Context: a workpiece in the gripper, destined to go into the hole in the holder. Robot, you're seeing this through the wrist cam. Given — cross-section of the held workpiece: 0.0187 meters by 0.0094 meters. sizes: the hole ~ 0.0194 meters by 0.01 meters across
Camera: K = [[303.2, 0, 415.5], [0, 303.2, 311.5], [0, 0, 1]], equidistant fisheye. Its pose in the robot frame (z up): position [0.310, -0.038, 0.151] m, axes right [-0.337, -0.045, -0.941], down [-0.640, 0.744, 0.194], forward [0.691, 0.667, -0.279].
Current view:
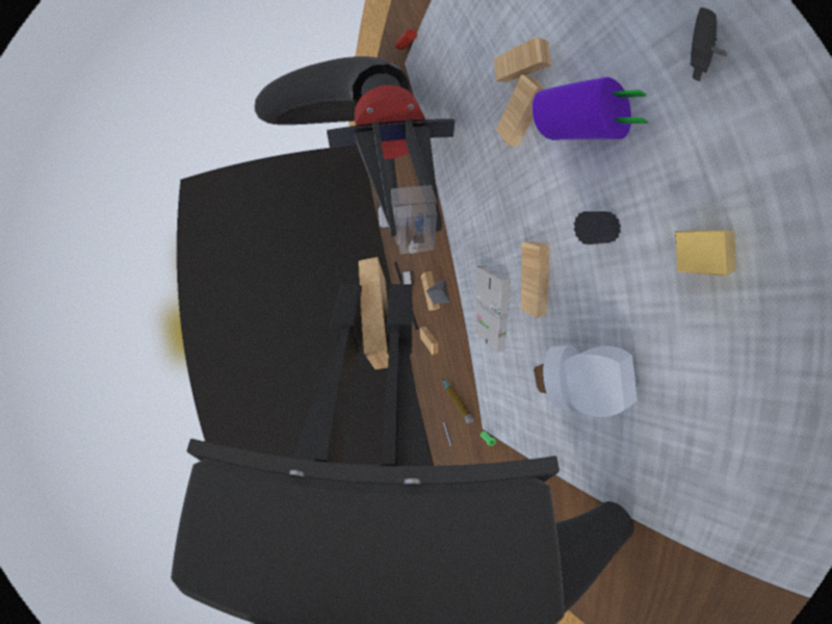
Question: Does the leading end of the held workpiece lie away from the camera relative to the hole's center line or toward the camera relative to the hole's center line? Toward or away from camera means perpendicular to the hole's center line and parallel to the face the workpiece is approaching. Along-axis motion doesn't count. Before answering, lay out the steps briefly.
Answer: Leading end at (372, 269), hole at (417, 235)
Gap along the axis ≈ 20.6 mm
Pushed straight in, it lands at (369, 240)
Its miss has a component of 2.7 px toward the camera
Scale that way ≈ 1.22 px/mm
Offset = 2.7 / 1.22 = 2.2 mm
=> toward
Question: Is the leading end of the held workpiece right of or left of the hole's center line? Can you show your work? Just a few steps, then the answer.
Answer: Leading end at (372, 269), hole at (417, 235)
Gap along the axis ≈ 20.6 mm
Pushed straight in, it lands at (369, 240)
Its miss has a component of 48.8 px left
Scale that way ≈ 1.81 px/mm
Offset = 48.8 / 1.81 = 27.0 mm
=> left
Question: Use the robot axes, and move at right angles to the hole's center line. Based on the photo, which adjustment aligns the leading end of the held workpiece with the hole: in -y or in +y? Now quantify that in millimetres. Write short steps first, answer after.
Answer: Move right ≈ 27.0 mm, along [-0.20, -0.15, -0.97]
Move away from the camera ≈ 2.2 mm, along [0.29, 0.94, -0.21]
y: 27.0 × -0.15 + 2.2 × 0.94 = -2.0 mm
=> 2.0 mm -y
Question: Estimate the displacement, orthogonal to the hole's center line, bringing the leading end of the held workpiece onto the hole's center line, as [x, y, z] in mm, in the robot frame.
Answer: [-4.7, -2.0, -26.6]
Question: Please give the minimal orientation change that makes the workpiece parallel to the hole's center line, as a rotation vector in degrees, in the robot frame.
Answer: [-1, -1, -2]
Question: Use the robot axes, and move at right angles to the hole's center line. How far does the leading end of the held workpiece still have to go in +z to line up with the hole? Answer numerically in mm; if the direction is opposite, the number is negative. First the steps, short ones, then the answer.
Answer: Move right ≈ 27.0 mm, along [-0.20, -0.15, -0.97]
Move away from the camera ≈ 2.2 mm, along [0.29, 0.94, -0.21]
z: 27.0 × -0.97 + 2.2 × -0.21 = -26.7 mm
=> -26.7
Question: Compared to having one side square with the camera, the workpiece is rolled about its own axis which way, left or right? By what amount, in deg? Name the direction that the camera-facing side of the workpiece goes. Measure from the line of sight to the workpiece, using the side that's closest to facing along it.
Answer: 10° left
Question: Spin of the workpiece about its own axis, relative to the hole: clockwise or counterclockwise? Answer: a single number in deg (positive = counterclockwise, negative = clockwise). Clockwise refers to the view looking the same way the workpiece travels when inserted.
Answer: +7
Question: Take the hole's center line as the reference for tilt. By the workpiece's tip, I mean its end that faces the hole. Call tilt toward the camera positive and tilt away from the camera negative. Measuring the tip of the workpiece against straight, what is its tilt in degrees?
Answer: -2°
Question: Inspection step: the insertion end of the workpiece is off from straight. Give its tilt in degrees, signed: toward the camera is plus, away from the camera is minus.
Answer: -2°
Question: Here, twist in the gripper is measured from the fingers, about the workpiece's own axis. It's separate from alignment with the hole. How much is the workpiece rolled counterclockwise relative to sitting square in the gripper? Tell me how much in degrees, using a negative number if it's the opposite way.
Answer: +6
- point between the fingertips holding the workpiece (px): (377, 299)
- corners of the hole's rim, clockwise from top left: (408, 223), (427, 221), (425, 245), (408, 247)
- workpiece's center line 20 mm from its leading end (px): (375, 302)
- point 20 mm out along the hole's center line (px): (424, 262)
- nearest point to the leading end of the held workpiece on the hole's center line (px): (424, 263)
